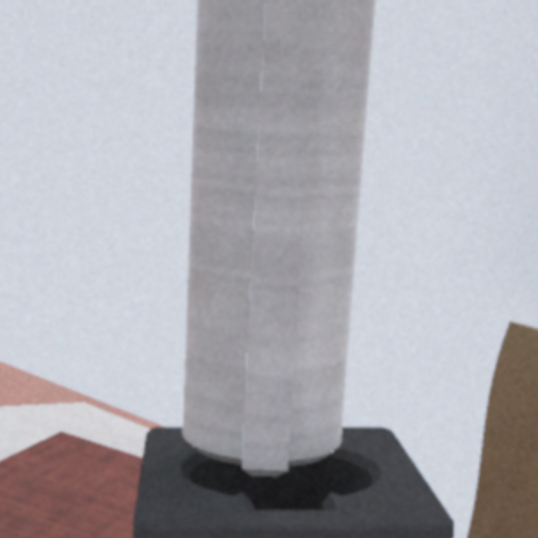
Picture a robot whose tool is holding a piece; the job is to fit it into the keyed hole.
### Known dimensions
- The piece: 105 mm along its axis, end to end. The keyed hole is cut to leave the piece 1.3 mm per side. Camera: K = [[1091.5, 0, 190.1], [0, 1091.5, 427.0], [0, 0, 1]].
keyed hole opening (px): (280, 468)
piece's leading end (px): (260, 443)
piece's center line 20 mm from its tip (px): (270, 272)
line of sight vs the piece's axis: 72°
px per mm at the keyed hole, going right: 8.7
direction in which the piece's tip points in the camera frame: [-0.03, 0.95, 0.30]
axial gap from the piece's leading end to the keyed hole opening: 2 mm
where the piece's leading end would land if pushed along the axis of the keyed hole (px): (260, 461)
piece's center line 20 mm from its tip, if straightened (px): (263, 271)
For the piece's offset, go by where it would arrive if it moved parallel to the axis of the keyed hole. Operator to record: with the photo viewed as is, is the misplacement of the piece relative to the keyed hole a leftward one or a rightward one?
Leftward
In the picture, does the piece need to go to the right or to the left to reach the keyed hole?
It needs to go to the right.
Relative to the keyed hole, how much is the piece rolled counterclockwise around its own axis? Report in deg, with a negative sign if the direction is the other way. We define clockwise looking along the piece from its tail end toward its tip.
-2
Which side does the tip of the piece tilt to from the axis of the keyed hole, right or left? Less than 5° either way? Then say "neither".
neither
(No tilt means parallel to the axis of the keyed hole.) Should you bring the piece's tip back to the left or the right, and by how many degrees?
The right, 2°
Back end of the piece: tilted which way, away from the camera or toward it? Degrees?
Toward the camera, 2°
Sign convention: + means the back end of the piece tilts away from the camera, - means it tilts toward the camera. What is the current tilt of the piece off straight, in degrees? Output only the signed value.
-2
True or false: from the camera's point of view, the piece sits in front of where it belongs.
False
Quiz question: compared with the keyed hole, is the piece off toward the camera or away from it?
Away from it
